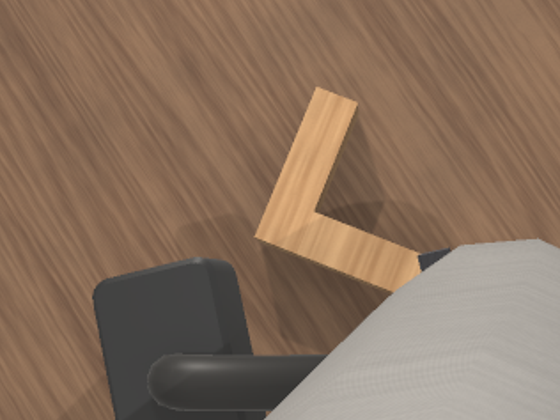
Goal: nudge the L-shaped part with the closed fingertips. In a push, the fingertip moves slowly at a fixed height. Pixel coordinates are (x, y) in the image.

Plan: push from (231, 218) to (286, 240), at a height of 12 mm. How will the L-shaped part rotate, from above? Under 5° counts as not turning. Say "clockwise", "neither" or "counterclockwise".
counterclockwise
